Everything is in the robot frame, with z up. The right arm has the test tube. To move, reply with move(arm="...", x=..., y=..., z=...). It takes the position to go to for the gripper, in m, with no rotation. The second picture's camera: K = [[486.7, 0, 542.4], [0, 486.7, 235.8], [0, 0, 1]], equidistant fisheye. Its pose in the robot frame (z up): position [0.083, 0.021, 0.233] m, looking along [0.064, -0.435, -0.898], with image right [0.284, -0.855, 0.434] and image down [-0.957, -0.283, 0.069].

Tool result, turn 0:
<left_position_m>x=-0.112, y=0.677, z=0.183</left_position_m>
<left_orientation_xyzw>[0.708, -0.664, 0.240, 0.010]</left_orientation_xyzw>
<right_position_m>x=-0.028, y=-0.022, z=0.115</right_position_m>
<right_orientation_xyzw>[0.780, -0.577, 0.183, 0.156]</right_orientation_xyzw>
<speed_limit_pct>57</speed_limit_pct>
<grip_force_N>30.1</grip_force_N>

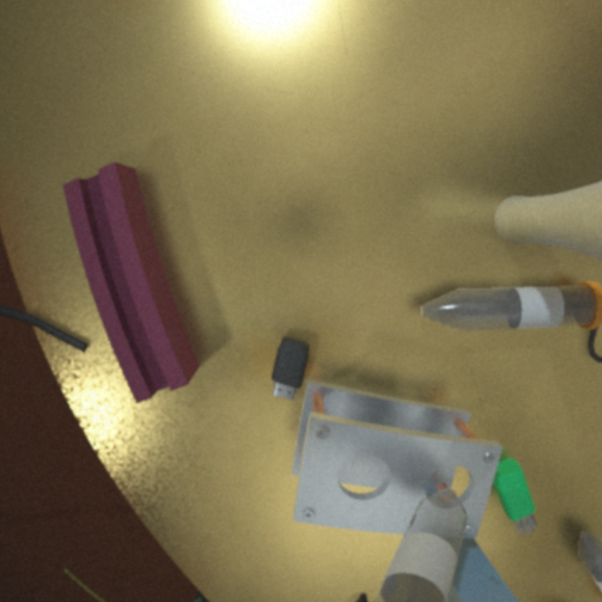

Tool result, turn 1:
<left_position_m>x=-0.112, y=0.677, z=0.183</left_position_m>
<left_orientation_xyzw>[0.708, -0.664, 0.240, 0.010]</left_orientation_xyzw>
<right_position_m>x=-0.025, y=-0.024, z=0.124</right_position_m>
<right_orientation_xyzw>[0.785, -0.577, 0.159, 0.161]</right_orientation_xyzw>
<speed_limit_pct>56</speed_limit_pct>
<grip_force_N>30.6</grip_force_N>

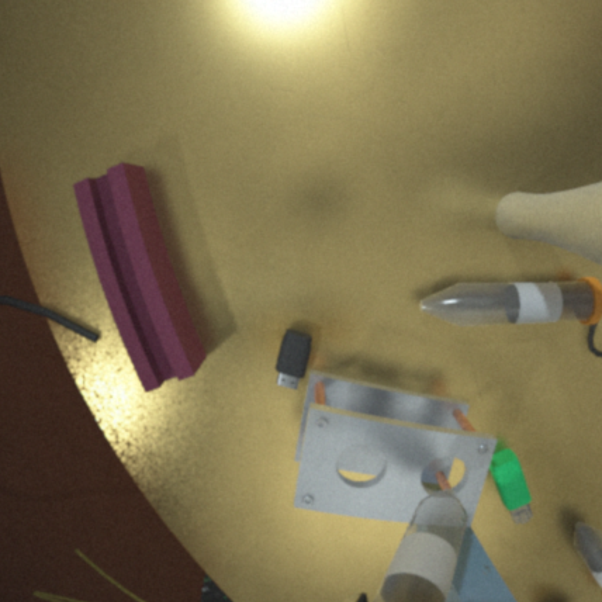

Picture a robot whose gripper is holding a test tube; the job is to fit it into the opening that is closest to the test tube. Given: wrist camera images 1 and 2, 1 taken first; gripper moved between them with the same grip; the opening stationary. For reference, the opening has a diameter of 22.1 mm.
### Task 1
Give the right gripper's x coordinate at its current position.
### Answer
-0.025 m
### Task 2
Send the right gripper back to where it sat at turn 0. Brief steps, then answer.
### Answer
Now at x=-0.025, y=-0.024, z=0.124
Move by x=-0.003, y=0.002, z=-0.009
x: -0.025 - 0.003 = -0.028
y: -0.024 + 0.002 = -0.022
z: 0.124 - 0.009 = 0.115
Final answer: move(arm="right", x=-0.028, y=-0.022, z=0.115)
